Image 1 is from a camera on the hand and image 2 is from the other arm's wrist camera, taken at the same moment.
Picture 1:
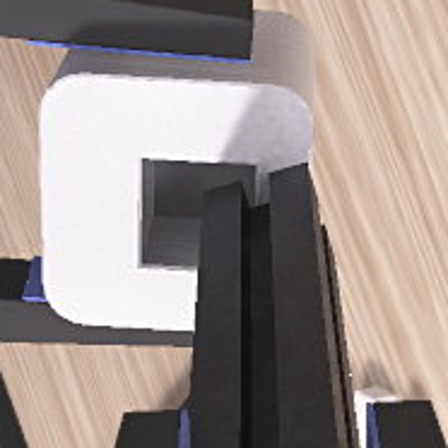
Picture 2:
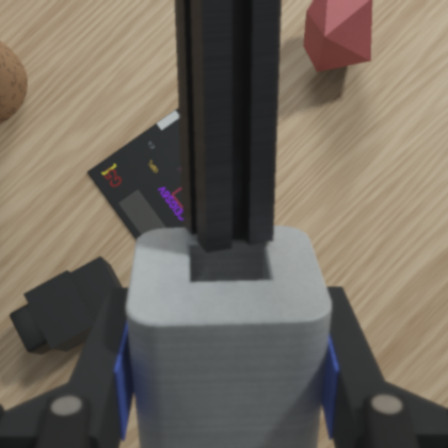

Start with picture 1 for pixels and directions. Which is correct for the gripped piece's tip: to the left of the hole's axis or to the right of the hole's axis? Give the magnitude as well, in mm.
10.3 mm right
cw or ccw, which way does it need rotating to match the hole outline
cw
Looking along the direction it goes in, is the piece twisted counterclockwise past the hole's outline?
Yes.
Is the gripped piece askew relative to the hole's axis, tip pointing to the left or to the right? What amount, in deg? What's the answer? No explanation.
2° left
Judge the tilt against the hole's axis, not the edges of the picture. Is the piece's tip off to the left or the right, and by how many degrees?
The left, 2°
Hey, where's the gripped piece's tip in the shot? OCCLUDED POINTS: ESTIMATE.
(270, 225)
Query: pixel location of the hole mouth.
(197, 216)
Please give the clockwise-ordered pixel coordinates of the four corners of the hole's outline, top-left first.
(141, 159), (256, 166), (250, 271), (140, 265)
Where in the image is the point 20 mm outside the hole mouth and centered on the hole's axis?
(186, 272)
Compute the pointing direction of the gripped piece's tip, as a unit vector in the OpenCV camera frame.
[-0.01, -0.51, 0.86]
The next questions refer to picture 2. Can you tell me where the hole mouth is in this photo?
(228, 260)
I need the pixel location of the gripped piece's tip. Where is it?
(227, 233)
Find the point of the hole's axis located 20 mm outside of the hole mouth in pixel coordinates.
(228, 166)
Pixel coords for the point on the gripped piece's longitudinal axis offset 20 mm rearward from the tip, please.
(226, 142)
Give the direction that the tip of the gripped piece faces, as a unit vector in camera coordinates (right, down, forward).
[0.00, 0.87, 0.49]
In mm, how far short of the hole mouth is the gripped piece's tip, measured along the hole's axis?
0.9 mm
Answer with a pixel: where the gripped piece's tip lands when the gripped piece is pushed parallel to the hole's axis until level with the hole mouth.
(227, 236)
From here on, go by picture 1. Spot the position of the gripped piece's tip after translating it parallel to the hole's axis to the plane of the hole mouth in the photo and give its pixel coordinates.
(270, 223)
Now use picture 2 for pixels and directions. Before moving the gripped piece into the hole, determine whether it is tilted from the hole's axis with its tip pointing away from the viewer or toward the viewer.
Toward
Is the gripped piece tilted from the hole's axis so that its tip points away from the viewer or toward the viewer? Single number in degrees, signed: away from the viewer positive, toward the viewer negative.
-2
